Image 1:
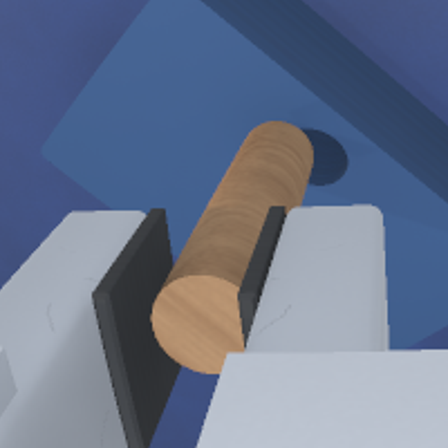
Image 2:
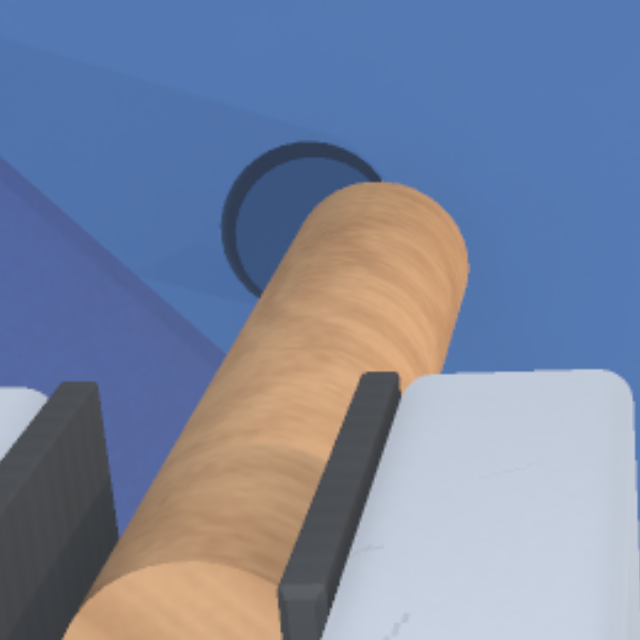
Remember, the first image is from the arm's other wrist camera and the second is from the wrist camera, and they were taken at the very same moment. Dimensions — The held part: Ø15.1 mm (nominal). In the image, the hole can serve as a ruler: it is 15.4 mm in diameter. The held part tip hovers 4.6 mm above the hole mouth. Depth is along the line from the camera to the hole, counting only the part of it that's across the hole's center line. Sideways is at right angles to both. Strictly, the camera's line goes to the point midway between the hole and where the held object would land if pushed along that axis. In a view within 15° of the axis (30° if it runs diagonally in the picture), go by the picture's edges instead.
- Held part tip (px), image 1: (277, 155)
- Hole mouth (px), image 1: (312, 157)
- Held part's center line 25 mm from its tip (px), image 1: (258, 201)
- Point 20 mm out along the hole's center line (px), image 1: (288, 221)
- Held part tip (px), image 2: (381, 264)
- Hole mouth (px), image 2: (309, 227)
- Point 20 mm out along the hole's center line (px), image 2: (304, 220)
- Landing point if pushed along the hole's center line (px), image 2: (380, 265)
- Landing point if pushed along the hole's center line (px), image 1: (283, 142)
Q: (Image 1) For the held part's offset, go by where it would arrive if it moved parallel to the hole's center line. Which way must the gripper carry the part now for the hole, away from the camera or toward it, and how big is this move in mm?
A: Away from the camera, 0.8 mm.
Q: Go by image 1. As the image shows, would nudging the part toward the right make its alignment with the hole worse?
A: No
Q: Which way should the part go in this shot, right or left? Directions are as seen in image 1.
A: It should go right.
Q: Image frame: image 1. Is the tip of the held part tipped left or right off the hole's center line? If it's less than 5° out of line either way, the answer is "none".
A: none
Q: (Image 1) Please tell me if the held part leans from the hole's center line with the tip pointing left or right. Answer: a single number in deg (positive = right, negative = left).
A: -0.9
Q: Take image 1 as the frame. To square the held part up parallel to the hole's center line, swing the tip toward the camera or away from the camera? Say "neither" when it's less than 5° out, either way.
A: Toward
